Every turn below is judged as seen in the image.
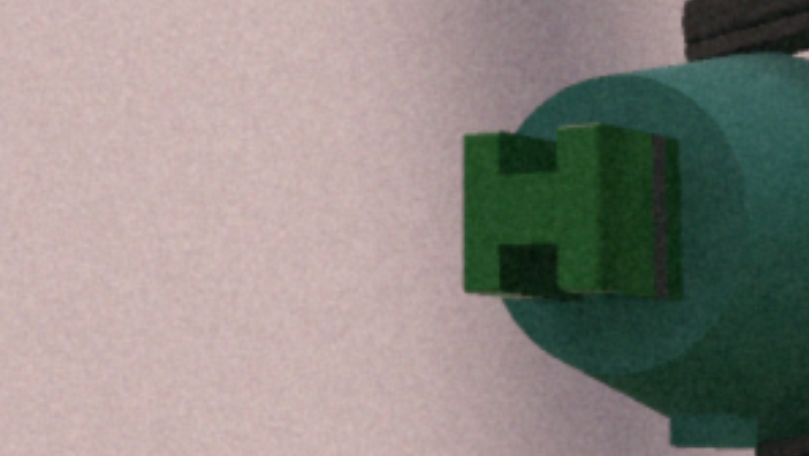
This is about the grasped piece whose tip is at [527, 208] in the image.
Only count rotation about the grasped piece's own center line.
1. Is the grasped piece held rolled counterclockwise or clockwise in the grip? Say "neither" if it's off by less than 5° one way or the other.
Clockwise
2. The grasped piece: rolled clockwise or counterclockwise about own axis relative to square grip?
Clockwise
